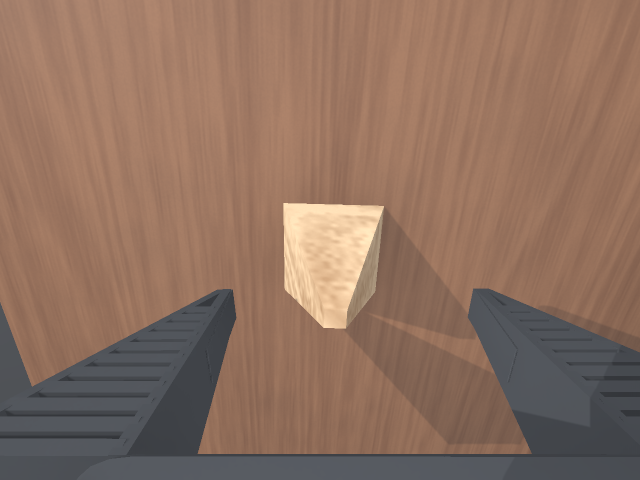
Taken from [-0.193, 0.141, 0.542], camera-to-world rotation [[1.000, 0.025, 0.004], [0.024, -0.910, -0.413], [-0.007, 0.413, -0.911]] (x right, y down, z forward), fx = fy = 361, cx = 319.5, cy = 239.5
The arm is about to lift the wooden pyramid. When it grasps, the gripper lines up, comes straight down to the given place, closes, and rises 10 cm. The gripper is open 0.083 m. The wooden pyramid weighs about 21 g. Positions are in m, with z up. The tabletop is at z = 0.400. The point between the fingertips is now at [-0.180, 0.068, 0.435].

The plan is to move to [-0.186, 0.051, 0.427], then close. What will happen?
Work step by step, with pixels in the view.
Open fingertips: [228, 327] and [438, 327]
Their height above the table: 0.027 m
Way in: clear.
Between the pads: nothing. They close 0.003 m to the side of it.
Answer: The fingers miss it, and close on air.
